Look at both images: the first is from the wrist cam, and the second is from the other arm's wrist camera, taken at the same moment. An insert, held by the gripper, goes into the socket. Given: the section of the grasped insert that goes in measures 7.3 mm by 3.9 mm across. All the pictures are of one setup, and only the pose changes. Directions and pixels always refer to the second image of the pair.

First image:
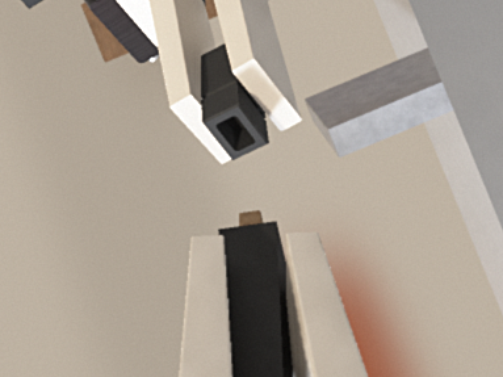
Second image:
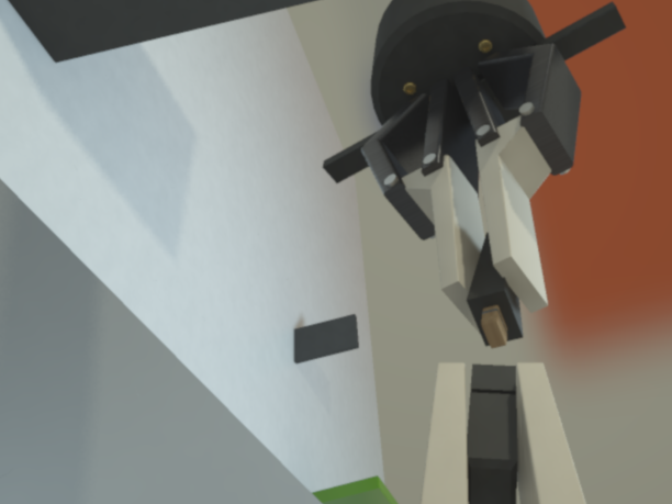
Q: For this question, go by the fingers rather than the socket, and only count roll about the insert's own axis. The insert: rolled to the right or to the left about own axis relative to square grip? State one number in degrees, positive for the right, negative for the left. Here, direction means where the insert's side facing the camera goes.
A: +10

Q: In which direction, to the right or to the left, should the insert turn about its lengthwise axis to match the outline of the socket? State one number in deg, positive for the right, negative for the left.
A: +20

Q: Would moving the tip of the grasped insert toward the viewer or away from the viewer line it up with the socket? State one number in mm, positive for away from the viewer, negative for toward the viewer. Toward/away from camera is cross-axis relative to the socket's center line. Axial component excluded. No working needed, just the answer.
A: -3.5
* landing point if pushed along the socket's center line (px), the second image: (491, 401)
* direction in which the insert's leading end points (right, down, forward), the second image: [-0.10, 0.35, -0.93]
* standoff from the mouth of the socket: 21.0 mm

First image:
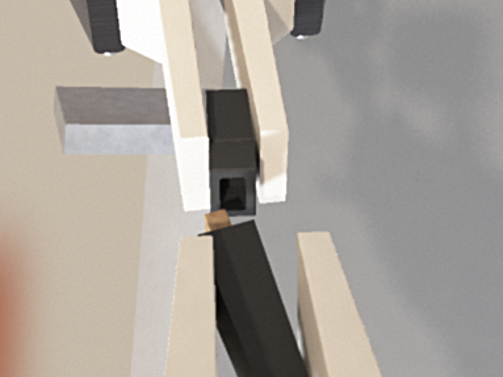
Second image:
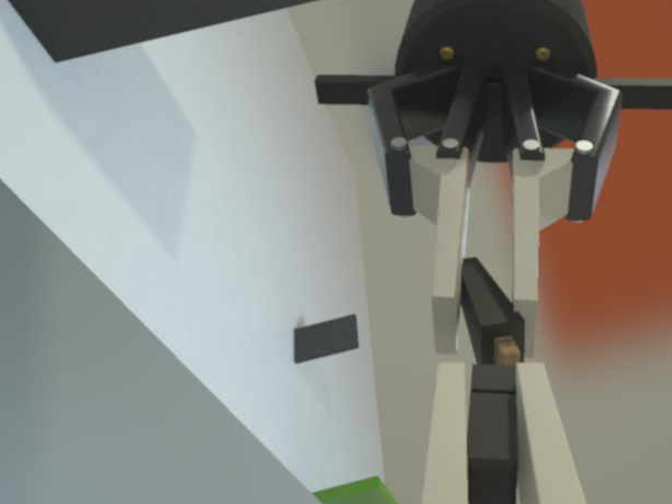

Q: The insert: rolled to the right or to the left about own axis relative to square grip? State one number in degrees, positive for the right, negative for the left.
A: -1

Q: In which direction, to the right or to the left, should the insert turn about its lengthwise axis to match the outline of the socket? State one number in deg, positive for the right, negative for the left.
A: 0

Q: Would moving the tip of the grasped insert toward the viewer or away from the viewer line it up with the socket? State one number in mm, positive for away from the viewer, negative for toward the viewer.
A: -0.5
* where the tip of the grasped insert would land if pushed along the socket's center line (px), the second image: (511, 390)
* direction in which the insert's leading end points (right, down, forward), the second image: [0.20, 0.26, -0.94]
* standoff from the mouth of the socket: 6.4 mm

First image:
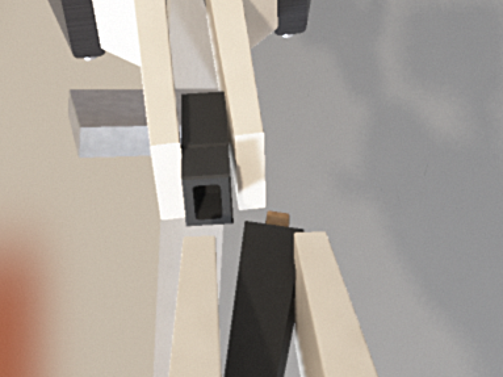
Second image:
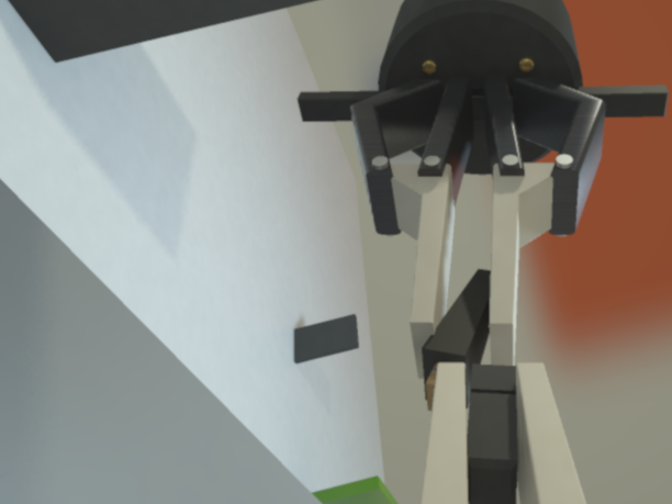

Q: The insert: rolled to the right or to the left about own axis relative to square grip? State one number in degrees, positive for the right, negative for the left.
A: 0

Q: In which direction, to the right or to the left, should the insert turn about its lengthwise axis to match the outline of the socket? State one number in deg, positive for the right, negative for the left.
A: +2

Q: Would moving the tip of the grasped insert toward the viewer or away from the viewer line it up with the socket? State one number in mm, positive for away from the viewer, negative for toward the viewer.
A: -5.9
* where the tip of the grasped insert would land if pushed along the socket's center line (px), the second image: (434, 404)
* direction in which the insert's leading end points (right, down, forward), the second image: [-0.30, 0.34, -0.89]
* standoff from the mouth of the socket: 1.6 mm

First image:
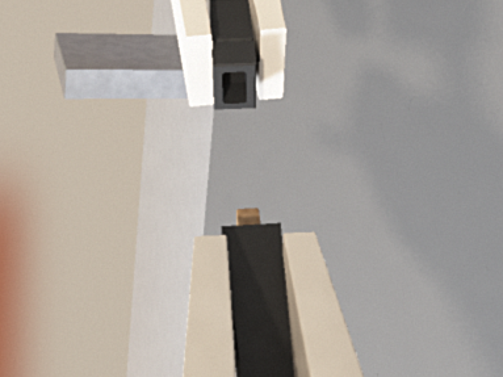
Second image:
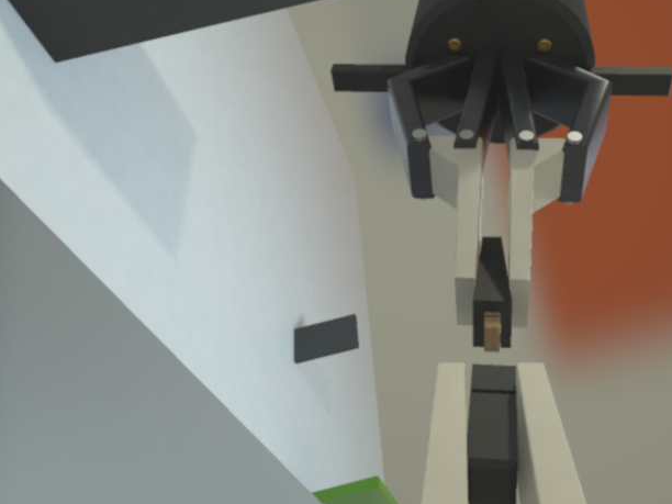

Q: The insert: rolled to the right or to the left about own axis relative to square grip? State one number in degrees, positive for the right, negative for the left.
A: 0

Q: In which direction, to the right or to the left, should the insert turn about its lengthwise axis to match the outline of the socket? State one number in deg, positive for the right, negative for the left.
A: 0

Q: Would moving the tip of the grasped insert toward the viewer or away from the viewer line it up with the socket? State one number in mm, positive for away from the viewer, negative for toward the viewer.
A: -8.3
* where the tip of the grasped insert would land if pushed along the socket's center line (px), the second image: (489, 420)
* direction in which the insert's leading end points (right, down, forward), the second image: [-0.05, 0.34, -0.94]
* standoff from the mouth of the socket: 25.5 mm

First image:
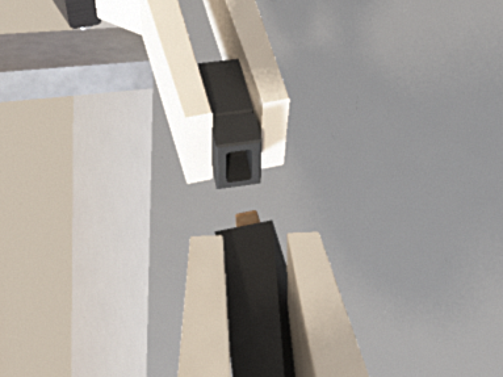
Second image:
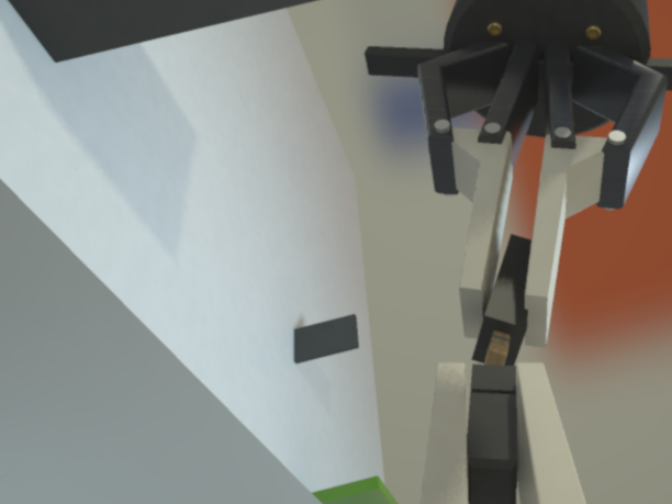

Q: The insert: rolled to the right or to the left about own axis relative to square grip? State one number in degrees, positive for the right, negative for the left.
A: +13

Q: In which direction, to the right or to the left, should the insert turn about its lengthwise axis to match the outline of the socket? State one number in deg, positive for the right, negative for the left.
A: -13

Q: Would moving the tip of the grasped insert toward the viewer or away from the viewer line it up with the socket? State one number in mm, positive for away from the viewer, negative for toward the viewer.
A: -3.2
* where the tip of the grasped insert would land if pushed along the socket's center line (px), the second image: (493, 400)
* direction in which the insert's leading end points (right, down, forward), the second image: [-0.20, 0.42, -0.88]
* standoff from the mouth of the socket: 10.7 mm

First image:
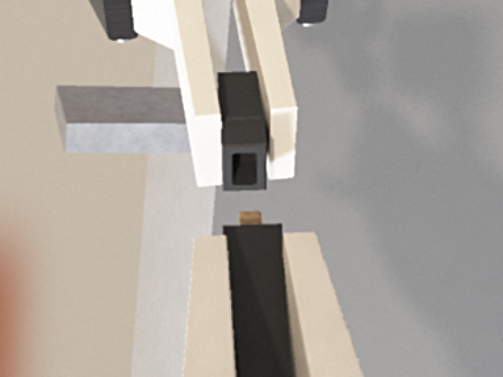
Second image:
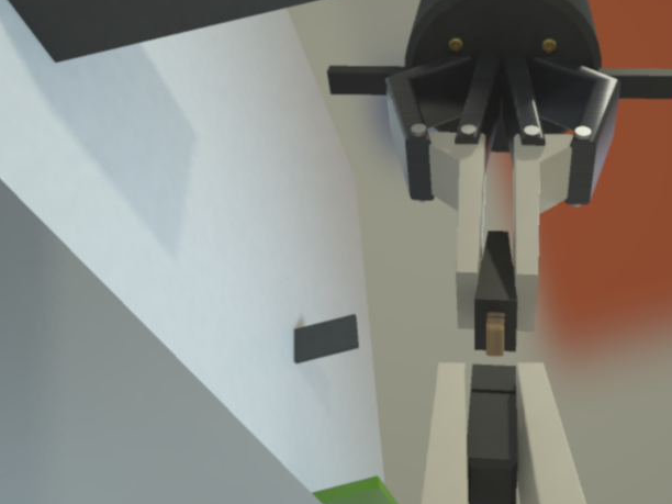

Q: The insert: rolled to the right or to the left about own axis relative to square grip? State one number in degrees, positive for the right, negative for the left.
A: 0

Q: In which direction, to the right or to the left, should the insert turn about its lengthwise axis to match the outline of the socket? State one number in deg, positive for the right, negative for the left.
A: 0

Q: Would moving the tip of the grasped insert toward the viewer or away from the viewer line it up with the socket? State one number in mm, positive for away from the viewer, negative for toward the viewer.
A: 0.0
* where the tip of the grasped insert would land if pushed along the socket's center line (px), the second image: (493, 387)
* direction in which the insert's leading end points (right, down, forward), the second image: [-0.08, 0.35, -0.93]
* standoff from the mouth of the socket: 13.8 mm
